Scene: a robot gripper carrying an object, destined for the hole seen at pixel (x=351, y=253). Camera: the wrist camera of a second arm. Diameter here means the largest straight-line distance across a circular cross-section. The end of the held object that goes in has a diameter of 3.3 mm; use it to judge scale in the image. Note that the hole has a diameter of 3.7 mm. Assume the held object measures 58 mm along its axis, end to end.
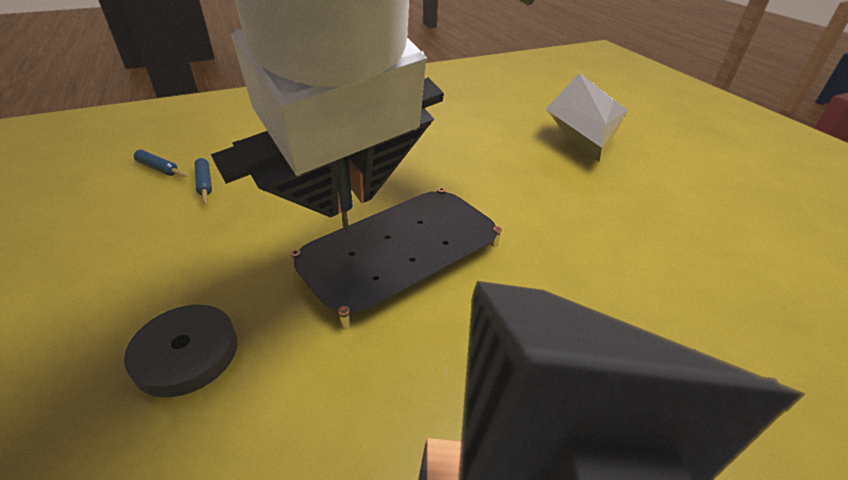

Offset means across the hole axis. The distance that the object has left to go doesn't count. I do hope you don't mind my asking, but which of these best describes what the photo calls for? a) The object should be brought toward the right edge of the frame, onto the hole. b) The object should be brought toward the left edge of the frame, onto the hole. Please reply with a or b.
a

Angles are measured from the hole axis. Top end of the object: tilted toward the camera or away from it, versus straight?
Away

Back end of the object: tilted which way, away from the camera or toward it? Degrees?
Away from the camera, 2°

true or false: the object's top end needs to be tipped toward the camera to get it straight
true

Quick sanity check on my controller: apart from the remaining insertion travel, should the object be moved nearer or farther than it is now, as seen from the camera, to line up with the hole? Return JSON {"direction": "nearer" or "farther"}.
{"direction": "nearer"}
